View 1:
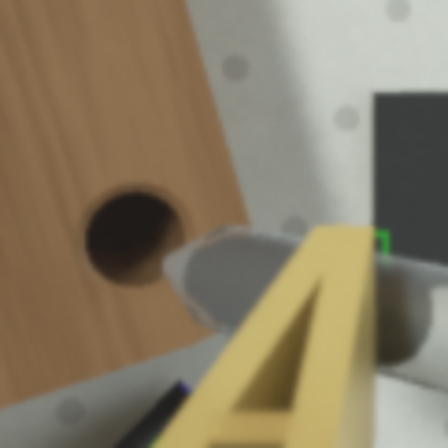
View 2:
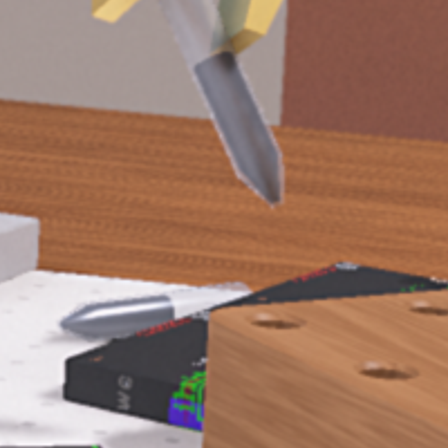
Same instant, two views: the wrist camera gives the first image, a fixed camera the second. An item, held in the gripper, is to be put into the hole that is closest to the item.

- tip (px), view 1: (173, 265)
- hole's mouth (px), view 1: (136, 241)
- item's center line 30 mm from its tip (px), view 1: (407, 320)
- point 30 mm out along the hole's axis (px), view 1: (169, 298)
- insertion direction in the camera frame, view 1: [-0.36, -0.07, 0.93]
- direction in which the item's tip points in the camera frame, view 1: [-0.75, -0.07, 0.66]
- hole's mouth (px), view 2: (275, 321)
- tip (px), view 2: (277, 204)
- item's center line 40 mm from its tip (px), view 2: (186, 3)
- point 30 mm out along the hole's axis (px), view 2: (285, 155)
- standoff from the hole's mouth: 21 mm
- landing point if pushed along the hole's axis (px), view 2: (270, 322)
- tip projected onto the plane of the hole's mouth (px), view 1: (149, 228)
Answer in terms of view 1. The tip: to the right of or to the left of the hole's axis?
right
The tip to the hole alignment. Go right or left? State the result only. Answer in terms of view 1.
left
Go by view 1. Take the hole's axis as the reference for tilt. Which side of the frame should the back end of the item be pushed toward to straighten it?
Left
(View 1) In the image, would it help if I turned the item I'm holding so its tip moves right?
Yes
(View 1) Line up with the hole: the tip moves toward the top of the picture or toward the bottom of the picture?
down
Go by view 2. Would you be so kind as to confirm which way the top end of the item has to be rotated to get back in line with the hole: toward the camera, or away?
Away
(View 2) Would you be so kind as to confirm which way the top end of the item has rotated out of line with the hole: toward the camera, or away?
Toward
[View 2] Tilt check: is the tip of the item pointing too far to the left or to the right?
right
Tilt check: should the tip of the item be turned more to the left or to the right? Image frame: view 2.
left
